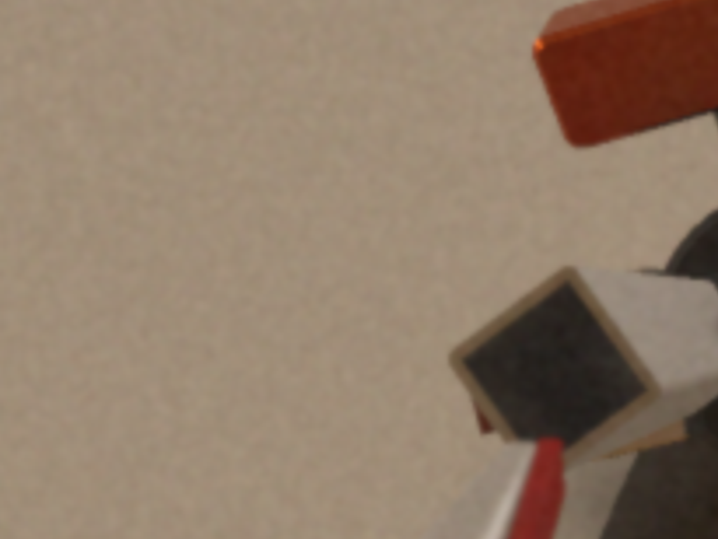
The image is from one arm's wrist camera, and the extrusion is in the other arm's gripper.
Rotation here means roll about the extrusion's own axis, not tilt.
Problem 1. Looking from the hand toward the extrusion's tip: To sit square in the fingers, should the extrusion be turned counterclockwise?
Yes
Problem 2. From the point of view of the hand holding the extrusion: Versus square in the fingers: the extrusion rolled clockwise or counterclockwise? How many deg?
22° clockwise
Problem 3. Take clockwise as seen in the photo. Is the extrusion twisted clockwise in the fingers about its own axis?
No
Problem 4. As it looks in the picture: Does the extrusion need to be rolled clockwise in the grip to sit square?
Yes
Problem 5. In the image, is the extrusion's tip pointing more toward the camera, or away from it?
Toward
